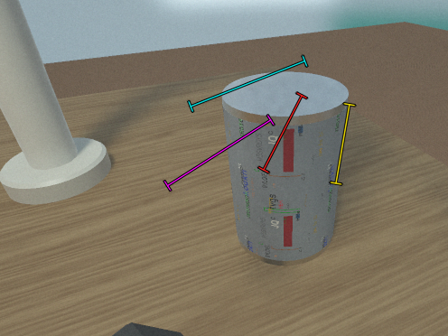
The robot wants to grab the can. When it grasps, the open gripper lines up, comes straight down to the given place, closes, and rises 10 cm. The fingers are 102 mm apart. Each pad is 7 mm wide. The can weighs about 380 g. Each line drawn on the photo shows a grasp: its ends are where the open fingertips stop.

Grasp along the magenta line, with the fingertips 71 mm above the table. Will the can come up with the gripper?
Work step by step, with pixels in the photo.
Open fingertips: (167, 185) and (270, 120)
Way in: clear.
The fingers overlap it by 39 mm from their tips.
They only catch its edge, so the first finger pushes it aside.
Answer: No
